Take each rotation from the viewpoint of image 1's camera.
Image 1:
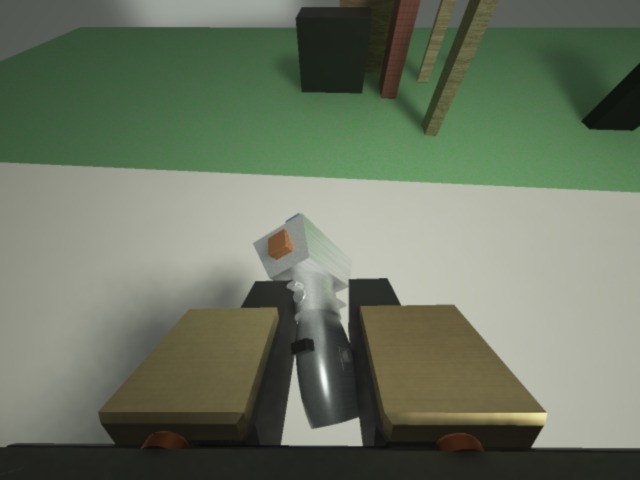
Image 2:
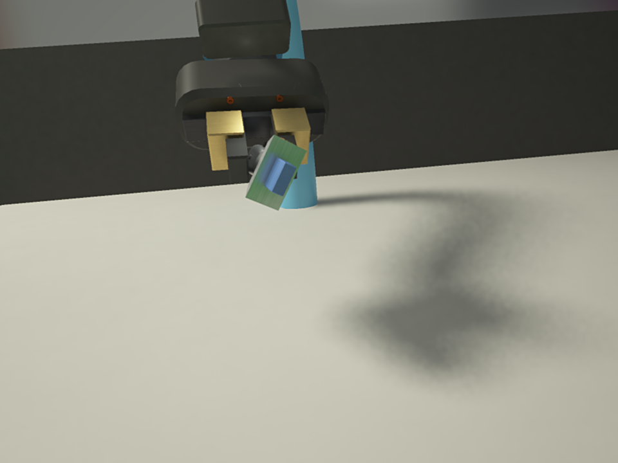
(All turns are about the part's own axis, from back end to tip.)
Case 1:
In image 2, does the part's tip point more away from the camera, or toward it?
Toward

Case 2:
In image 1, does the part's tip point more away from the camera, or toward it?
Away

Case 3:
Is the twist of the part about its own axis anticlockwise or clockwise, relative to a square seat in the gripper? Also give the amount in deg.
Anticlockwise, 29.5°
